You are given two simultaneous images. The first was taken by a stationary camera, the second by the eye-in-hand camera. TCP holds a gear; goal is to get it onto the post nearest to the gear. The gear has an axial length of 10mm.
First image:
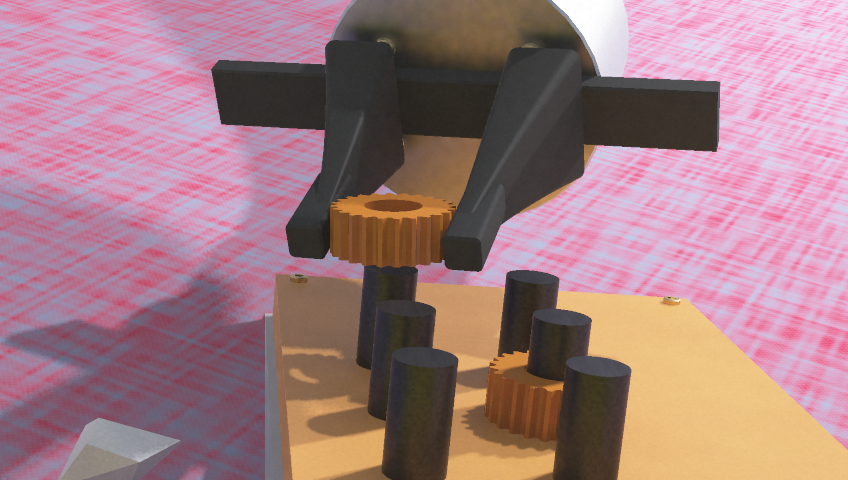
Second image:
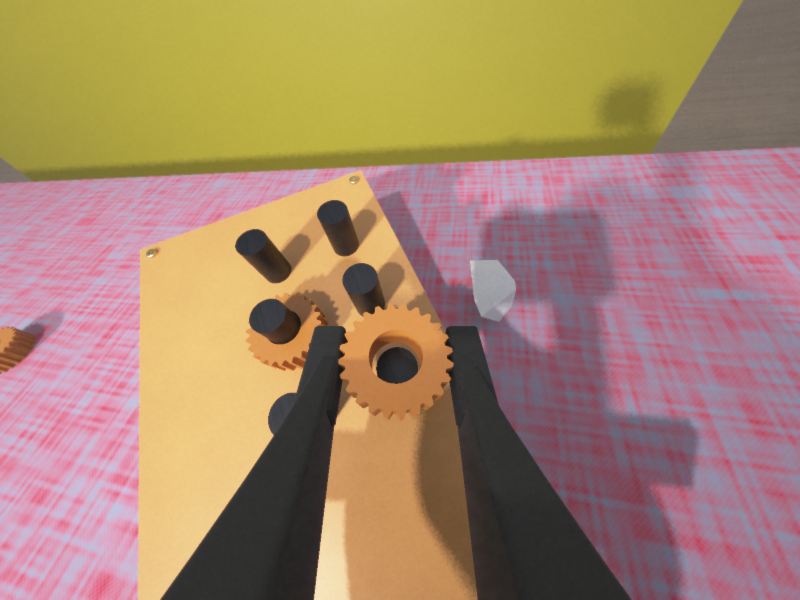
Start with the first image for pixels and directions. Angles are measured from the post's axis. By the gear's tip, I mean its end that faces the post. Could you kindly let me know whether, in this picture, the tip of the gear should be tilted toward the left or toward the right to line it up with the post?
The tip should be tilted toward the left.

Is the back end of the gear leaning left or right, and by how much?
Left, 4°

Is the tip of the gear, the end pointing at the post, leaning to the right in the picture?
Yes
